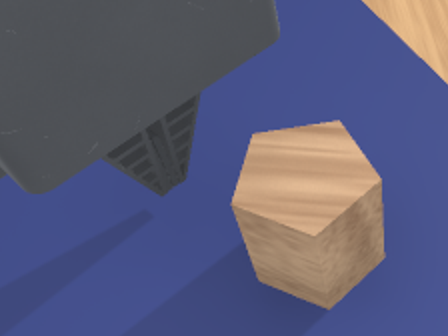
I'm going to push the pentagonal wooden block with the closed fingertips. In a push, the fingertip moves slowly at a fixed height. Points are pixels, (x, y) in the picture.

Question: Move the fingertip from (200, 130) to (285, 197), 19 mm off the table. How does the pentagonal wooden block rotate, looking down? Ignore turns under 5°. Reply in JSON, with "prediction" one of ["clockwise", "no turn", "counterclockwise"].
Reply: {"prediction": "no turn"}
